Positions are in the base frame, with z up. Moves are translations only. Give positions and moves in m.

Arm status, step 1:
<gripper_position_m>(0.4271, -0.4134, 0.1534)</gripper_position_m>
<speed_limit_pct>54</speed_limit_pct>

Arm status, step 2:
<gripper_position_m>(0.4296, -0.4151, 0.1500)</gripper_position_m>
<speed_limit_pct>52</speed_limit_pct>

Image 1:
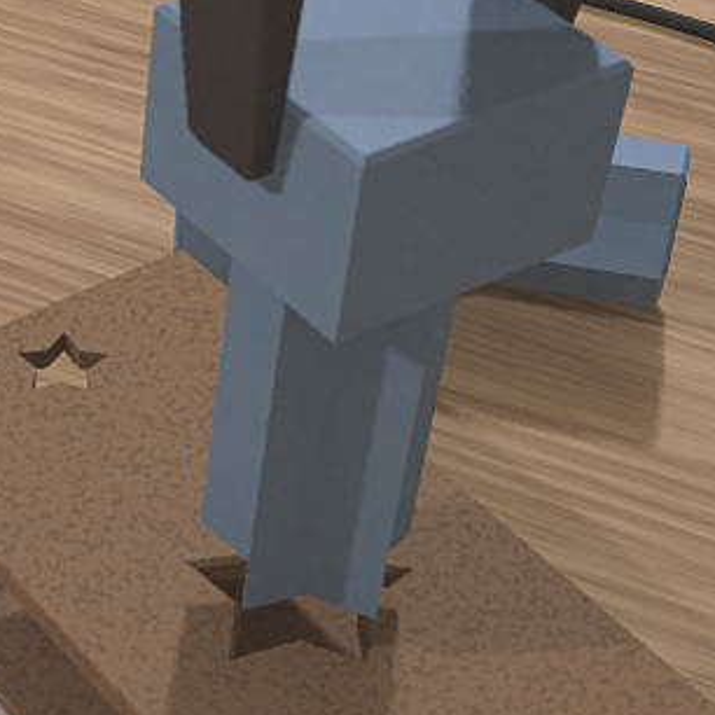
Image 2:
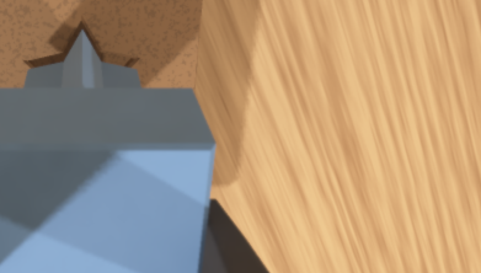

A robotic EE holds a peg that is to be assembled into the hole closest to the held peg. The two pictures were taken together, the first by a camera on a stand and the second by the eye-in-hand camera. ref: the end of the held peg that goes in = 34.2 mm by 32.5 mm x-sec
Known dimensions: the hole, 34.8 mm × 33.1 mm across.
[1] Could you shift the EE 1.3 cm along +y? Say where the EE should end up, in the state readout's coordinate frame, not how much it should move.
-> (0.4296, -0.4021, 0.1500)
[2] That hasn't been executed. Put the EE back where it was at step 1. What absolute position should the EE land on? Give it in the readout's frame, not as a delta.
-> (0.4271, -0.4134, 0.1534)
